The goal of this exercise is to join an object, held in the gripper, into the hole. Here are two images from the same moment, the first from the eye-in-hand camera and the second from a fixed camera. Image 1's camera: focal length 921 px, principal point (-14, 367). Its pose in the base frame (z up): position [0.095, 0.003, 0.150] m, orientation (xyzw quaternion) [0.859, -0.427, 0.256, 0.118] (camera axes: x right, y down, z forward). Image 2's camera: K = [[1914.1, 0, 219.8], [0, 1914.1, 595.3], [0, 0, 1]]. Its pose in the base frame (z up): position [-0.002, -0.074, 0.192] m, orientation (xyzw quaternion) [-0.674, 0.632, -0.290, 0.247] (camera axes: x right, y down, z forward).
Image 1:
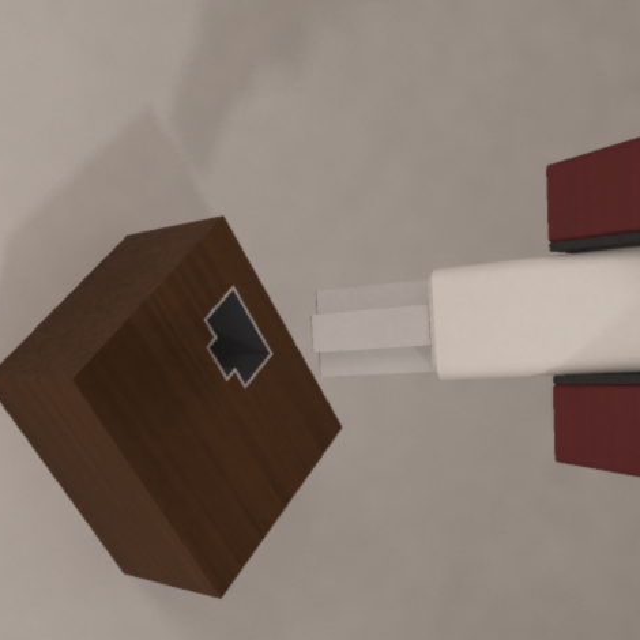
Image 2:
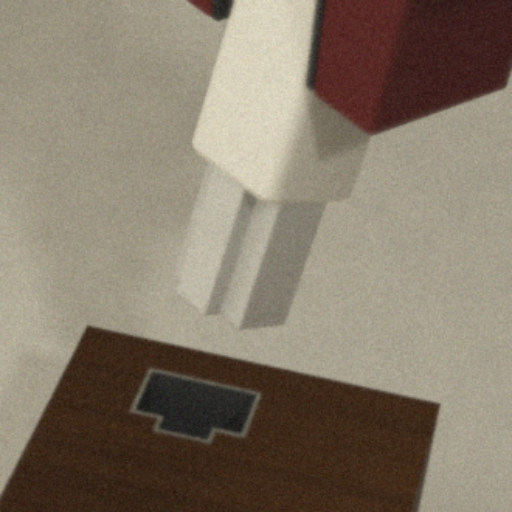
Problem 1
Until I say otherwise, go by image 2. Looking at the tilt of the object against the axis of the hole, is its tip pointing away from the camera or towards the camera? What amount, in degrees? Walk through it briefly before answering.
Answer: If it were straight, the object would be seen about 54° from end-on
It's seen about 66° from end-on
Its rear end leans 66 - 54 = 12° away from the camera, so its tip points towards the camera
Final answer: towards, 12°

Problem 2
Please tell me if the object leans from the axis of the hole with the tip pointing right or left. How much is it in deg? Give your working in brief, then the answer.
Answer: Tip at (228, 301)
20 mm back along its center line: (284, 129)
If it were straight, that would be at (244, 140)
The difference has a component of 39.3 px right
At about 9.89 px/mm, that's 39.3 / 9.89 = 4.0 mm
Its rear end leans asin(4.0 / 20) = 12° that way, so its tip points left
Final answer: left, 12°

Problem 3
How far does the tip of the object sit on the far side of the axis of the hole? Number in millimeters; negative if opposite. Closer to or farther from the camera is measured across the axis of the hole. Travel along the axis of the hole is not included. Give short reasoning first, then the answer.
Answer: Image 2: tip at (228, 301), hole at (196, 402)
Image 1: tip at (326, 334), hole at (239, 337)
Let g be the gap along the axis, d the offset away from image 2's camera, and s the offset to the right in image 2
s ≈ 2.4 mm
In image 2 it looks 11.1 mm out along the axis: 0.77 g + 0.64 d = 11.1
In image 1 it looks 0.3 mm across the axis (down is positive): -0.74 d + 0.67 s = 0.3
Solving: g = 12.9 mm, d = 1.8 mm
Final answer: 1.8

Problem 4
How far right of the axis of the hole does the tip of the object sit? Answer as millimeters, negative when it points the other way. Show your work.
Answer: Tip at (228, 301), hole at (196, 402)
Gap along the axis ≈ 12.9 mm
Pushed straight in, it lands at (218, 394)
Its miss has a component of 21.6 px right
Scale that way ≈ 8.93 px/mm
Offset = 21.6 / 8.93 = 2.4 mm
Final answer: 2.4

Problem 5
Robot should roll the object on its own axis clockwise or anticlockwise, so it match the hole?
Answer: anticlockwise
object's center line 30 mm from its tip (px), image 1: (582, 315)
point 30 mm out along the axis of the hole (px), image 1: (430, 326)
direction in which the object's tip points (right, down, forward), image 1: [-0.76, 0.05, 0.65]
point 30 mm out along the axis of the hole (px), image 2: (217, 172)
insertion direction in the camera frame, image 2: [-0.08, 0.70, 0.71]
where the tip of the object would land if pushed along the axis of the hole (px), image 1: (252, 338)

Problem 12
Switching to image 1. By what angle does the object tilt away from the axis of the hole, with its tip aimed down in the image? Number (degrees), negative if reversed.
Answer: 1

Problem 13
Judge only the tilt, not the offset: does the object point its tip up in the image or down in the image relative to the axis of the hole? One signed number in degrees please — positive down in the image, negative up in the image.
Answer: 1
